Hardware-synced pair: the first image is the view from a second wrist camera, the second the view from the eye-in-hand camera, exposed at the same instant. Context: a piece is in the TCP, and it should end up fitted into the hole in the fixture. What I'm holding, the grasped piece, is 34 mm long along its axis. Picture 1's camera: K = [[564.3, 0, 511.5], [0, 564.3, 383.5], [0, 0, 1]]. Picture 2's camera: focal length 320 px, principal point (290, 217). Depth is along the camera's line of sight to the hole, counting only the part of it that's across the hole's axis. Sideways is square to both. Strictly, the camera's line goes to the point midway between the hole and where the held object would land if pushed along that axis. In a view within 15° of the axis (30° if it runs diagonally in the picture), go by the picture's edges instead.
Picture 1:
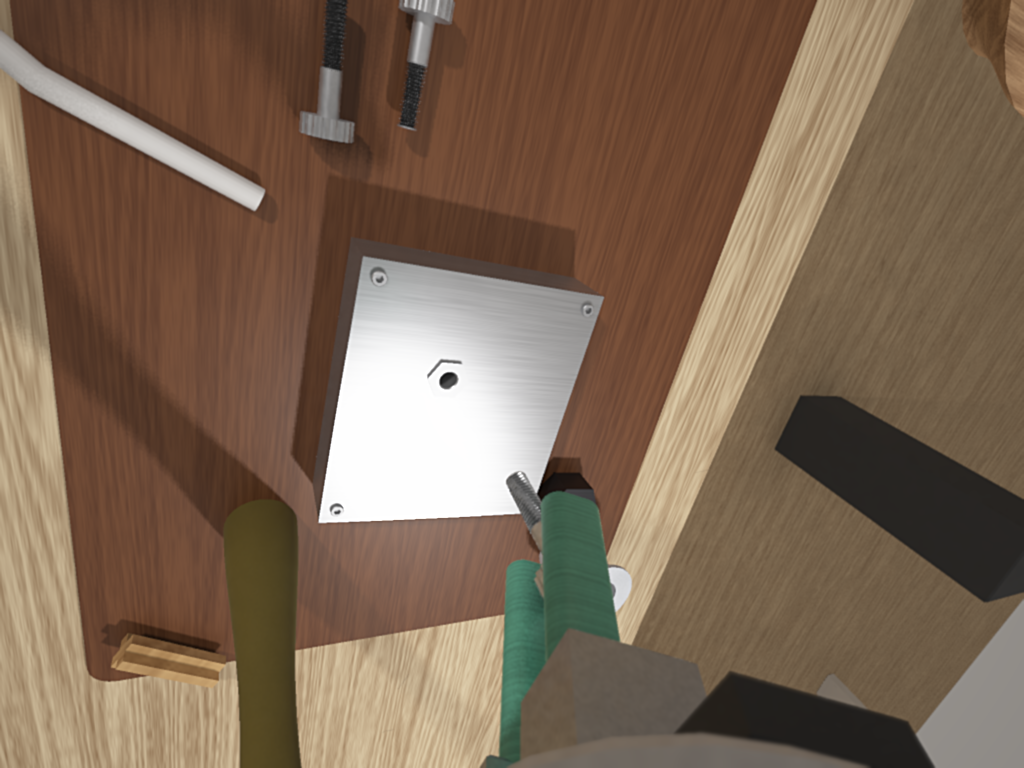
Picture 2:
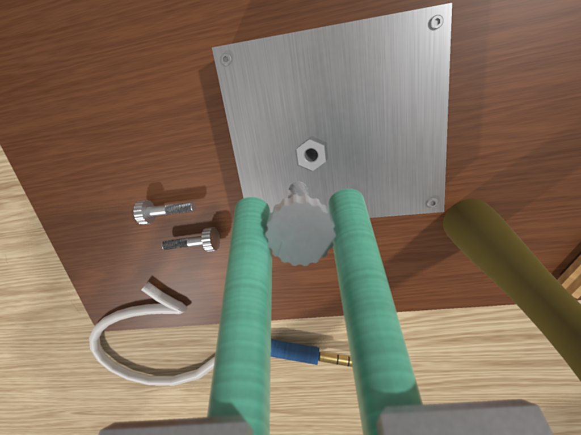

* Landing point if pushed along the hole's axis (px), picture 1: (451, 381)
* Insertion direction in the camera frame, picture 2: [0.13, -0.39, 0.91]

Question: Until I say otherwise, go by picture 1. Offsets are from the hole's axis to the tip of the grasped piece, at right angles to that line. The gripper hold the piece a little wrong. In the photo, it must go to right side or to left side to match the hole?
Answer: Left side
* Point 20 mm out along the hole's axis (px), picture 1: (467, 410)
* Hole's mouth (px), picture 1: (448, 380)
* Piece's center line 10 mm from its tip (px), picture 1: (530, 507)
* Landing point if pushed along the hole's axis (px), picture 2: (311, 153)
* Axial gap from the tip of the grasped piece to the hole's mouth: 55.8 mm
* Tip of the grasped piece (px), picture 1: (515, 479)
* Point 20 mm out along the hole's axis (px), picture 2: (307, 165)
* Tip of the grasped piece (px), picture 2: (298, 190)
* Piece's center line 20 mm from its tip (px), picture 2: (299, 212)

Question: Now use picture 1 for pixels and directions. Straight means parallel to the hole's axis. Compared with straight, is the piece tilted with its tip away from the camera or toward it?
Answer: It's tilted with its tip toward the camera.

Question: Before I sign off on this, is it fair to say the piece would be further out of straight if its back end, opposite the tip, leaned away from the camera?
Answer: Yes
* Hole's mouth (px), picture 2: (311, 155)
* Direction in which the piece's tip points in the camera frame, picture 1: [-0.37, -0.57, 0.74]

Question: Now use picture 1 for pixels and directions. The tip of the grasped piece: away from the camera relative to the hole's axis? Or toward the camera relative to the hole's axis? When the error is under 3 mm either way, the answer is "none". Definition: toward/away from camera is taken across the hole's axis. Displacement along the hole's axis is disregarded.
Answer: none
